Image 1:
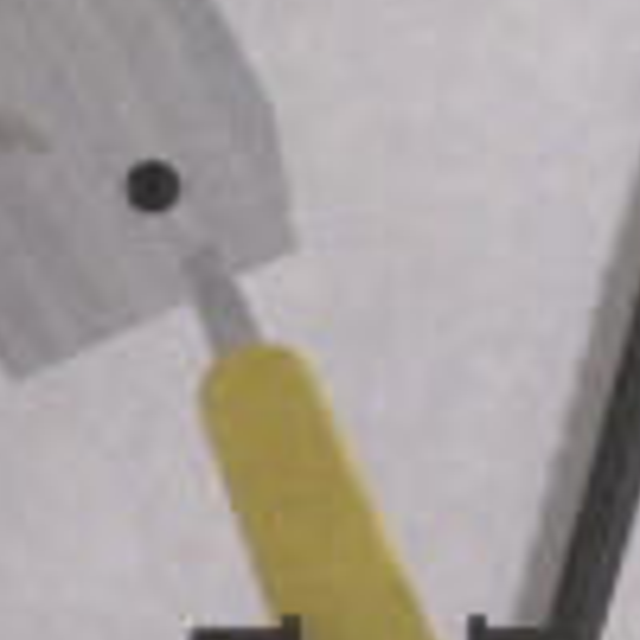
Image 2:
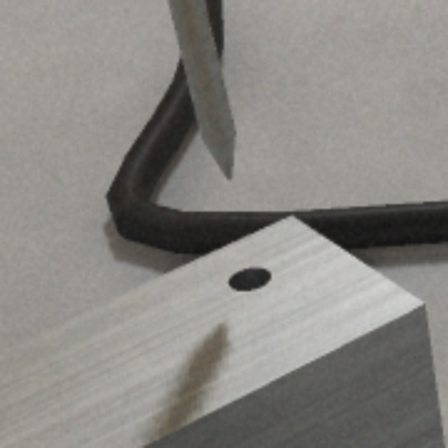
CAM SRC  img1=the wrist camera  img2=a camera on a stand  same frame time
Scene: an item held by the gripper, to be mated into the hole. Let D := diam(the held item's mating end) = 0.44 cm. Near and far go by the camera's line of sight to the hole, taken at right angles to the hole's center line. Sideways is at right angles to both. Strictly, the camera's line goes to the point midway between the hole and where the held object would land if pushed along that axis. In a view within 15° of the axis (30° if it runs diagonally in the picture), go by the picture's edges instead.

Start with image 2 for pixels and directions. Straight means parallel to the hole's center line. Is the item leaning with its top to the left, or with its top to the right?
Top to the left

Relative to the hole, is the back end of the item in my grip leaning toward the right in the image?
No

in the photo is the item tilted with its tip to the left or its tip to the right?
right

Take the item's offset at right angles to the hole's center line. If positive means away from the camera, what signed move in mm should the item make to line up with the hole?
-4 mm

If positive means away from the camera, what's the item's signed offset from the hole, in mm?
+4 mm

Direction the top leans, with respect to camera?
Away from the camera.

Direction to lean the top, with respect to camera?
Toward the camera.
